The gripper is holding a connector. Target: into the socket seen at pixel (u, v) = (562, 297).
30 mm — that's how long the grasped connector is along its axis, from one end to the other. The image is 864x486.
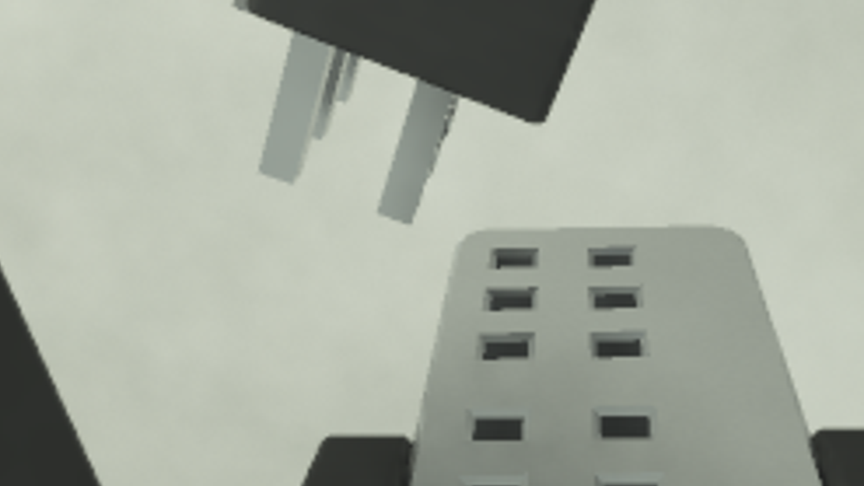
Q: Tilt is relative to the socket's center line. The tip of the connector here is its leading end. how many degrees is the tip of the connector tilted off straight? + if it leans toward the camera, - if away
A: -7°
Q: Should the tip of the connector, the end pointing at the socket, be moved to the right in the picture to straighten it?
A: Yes
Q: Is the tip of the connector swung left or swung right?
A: It's swung left.
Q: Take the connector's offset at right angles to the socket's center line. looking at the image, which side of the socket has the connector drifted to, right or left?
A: left
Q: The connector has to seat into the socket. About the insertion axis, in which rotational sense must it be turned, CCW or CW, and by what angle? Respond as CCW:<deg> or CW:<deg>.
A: CCW:3
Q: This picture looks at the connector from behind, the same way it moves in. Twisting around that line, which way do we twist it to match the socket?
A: Counterclockwise.
